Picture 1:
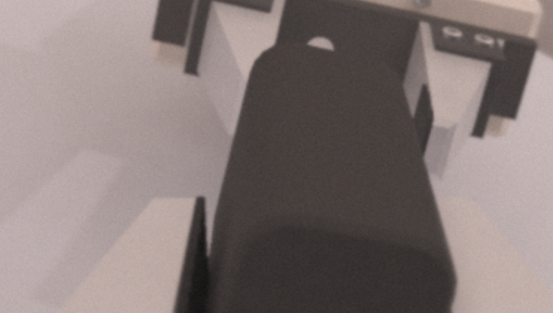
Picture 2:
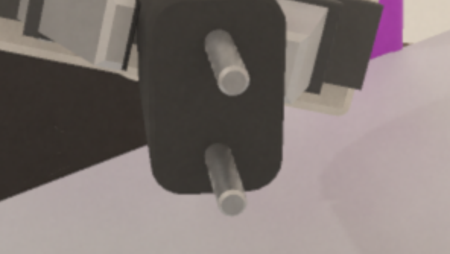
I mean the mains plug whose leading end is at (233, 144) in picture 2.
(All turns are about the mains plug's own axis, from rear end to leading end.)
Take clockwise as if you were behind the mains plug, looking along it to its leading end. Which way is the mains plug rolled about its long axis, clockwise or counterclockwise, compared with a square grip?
clockwise
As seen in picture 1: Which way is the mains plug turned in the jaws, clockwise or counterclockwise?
clockwise
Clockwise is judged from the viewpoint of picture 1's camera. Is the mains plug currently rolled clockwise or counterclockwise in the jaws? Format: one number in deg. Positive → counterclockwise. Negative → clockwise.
-13.6
